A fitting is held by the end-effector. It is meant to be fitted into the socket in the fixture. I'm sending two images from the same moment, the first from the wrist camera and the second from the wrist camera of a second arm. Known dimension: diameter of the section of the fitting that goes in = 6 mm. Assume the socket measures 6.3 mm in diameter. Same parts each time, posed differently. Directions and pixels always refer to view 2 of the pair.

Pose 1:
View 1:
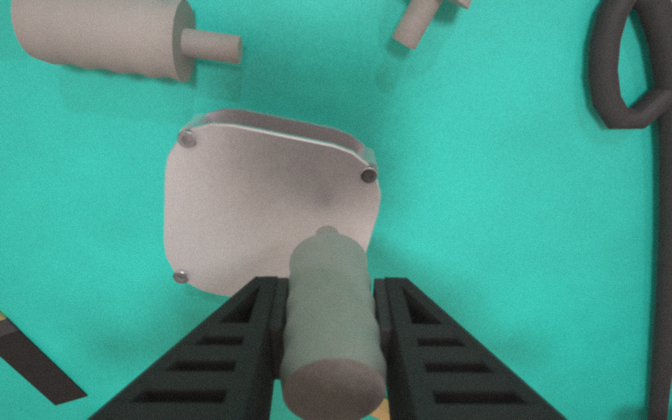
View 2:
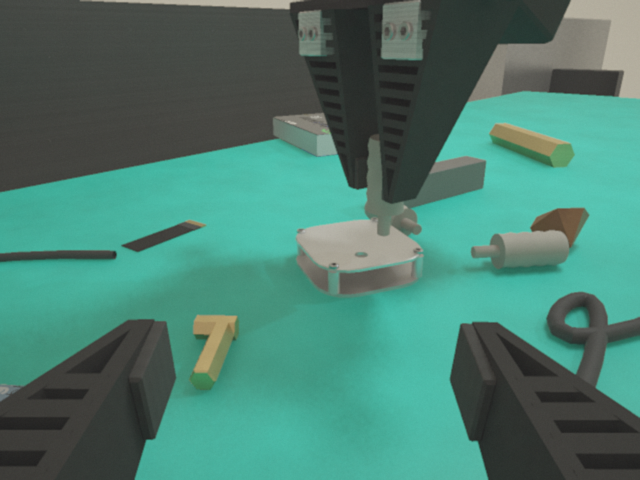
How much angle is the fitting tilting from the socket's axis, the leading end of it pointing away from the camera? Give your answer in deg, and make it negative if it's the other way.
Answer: 2
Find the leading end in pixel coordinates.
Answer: [383, 233]
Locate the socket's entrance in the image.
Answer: [361, 254]

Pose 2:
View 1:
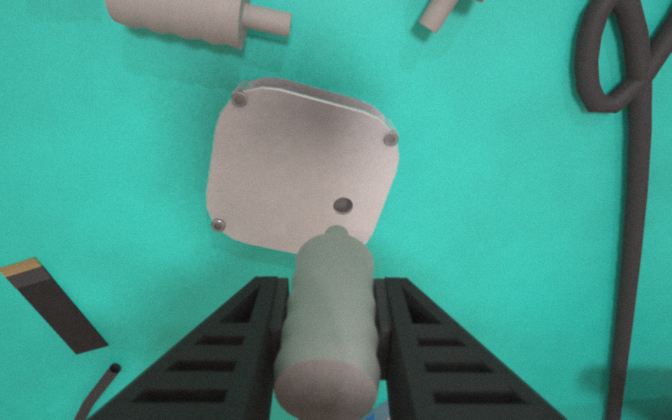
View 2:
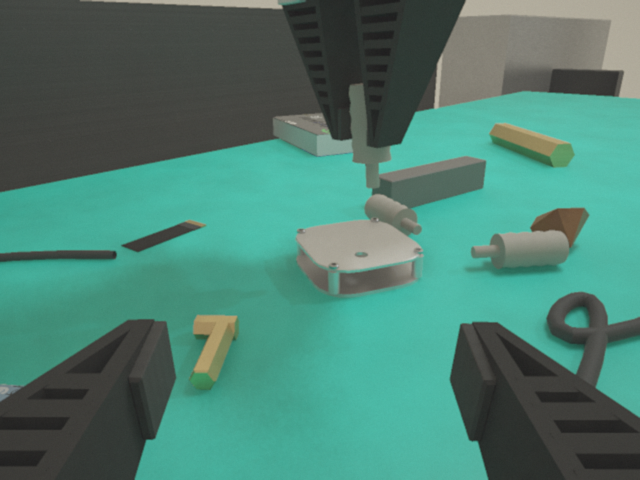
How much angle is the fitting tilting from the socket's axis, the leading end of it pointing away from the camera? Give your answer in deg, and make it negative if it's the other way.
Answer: -2
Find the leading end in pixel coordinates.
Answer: [372, 186]
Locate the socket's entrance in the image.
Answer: [361, 254]

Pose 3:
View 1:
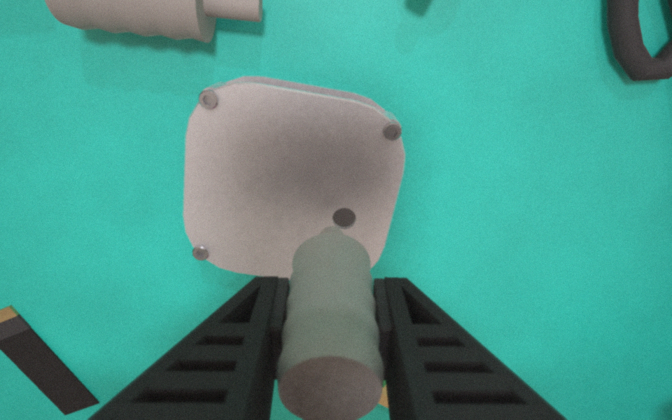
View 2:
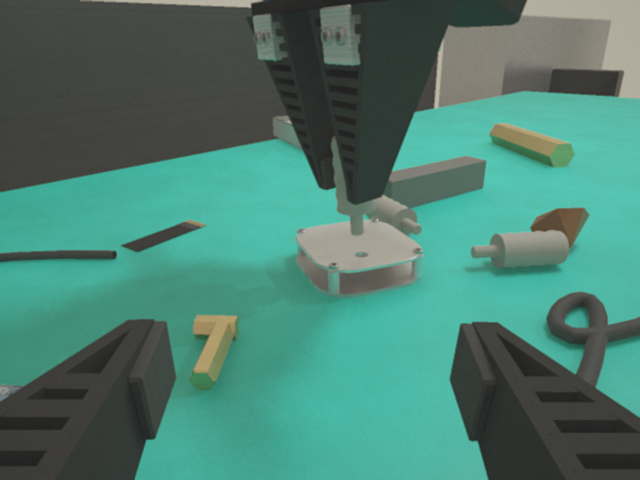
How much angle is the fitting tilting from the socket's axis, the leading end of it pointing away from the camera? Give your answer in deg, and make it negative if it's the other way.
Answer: 3
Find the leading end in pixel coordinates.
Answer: [357, 233]
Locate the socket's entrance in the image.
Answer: [361, 254]

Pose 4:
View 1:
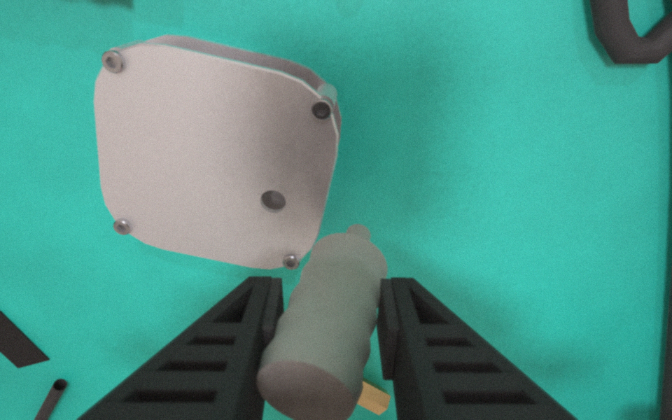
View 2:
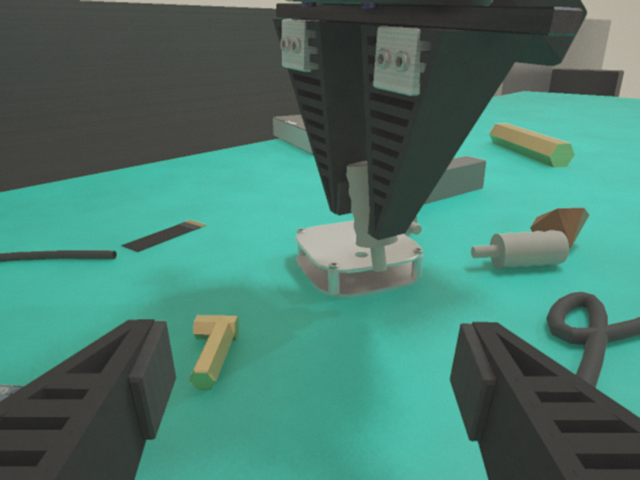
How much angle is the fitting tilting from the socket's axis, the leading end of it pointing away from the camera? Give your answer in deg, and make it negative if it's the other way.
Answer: -7
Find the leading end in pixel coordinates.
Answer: [380, 269]
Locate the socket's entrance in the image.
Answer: [361, 254]

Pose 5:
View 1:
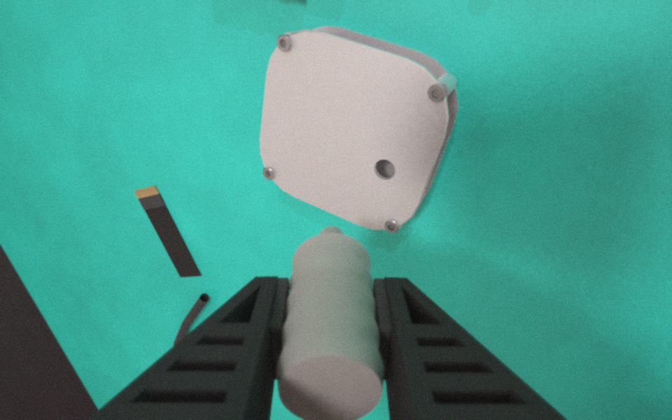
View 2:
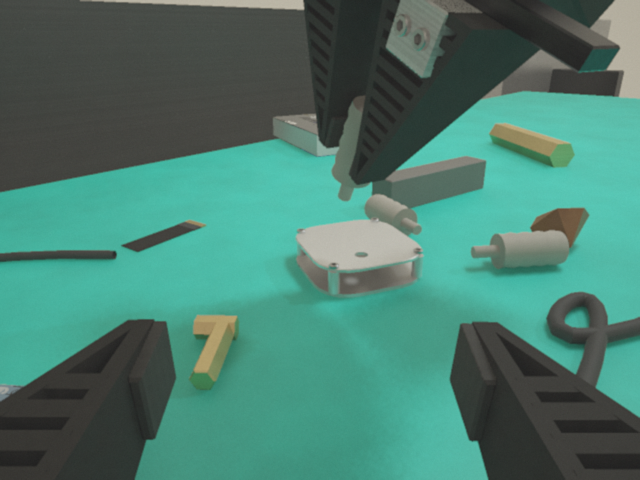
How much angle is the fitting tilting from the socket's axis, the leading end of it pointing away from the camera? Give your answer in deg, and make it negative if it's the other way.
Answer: 21
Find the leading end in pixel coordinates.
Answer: [344, 197]
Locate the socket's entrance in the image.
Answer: [361, 254]
